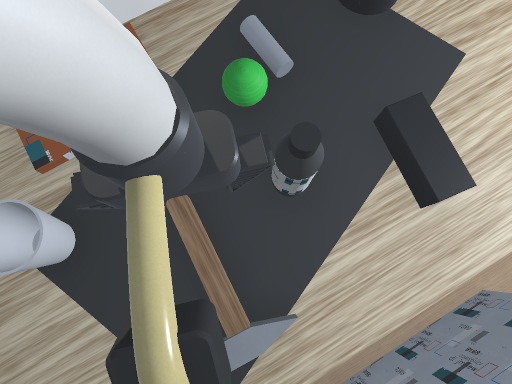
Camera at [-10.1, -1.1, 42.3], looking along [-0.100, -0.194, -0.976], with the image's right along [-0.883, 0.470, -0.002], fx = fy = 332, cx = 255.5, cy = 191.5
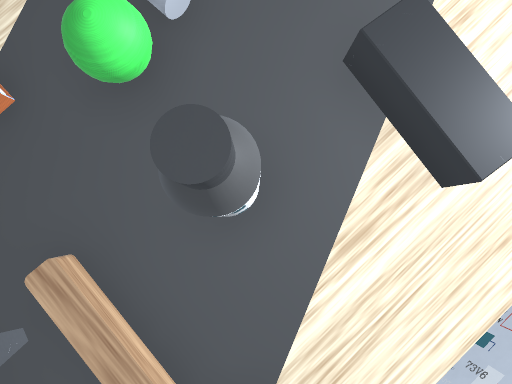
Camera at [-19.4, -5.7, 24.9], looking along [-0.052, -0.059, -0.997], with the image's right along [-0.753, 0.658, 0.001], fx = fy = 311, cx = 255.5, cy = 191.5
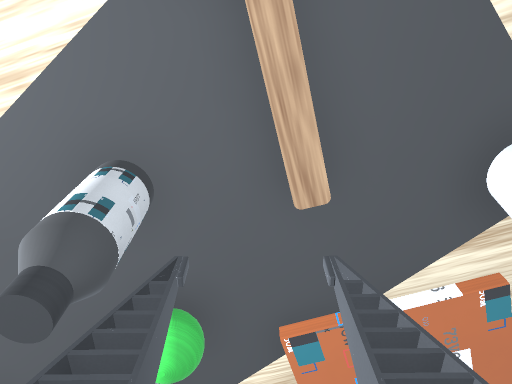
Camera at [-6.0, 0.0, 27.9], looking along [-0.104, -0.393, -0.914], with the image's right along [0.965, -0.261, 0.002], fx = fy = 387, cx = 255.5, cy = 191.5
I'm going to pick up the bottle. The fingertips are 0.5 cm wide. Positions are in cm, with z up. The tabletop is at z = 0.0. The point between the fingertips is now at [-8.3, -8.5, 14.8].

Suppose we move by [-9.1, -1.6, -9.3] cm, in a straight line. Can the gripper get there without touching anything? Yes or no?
No

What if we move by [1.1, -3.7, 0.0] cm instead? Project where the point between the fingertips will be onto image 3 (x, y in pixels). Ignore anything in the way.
[302, 323]

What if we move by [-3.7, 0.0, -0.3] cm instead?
[170, 276]
